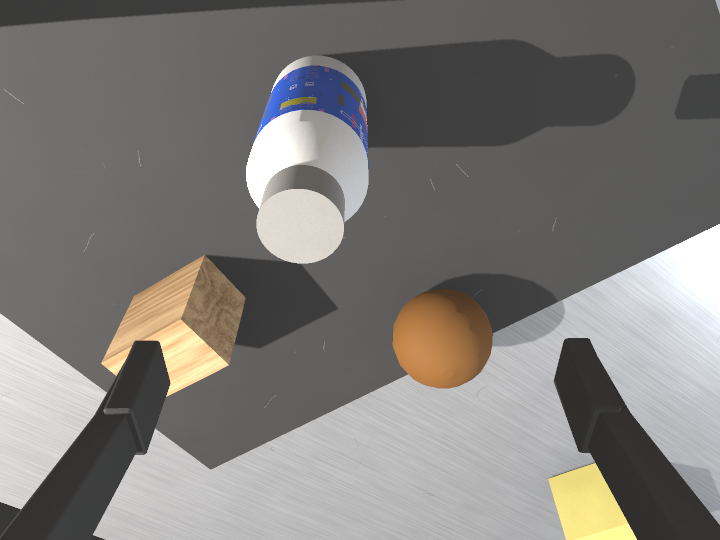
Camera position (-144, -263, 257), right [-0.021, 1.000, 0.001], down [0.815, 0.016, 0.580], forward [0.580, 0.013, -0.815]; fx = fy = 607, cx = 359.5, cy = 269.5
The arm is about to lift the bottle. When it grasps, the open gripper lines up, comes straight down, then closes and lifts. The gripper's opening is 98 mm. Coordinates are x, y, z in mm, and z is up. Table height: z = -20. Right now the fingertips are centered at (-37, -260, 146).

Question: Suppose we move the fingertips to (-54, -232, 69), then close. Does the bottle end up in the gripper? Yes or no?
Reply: No

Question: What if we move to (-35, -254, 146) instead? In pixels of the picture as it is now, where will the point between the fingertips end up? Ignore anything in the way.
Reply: (386, 366)

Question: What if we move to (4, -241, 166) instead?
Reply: (428, 527)

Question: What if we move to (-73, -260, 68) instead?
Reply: (363, 108)

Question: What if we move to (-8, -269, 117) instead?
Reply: (331, 361)

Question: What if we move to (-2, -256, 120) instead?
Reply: (371, 383)

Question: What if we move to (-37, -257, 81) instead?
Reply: (369, 225)

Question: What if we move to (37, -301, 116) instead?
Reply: (243, 450)
